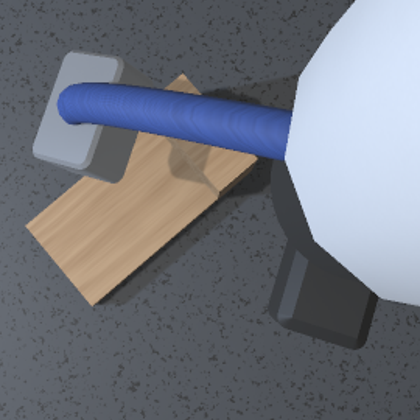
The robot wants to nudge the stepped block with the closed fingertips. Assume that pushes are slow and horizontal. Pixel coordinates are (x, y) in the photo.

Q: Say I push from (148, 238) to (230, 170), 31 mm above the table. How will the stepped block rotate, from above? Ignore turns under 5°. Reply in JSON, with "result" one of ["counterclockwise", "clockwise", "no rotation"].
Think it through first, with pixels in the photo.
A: In the photo, it goes mostly right.
The center of mass is at (165, 173). Projected to the push's height, it's at (163, 169).
The push's line passes below the center of mass.
Pushing right, below the center of mass, turns it counterclockwise.
Answer: {"result": "counterclockwise"}
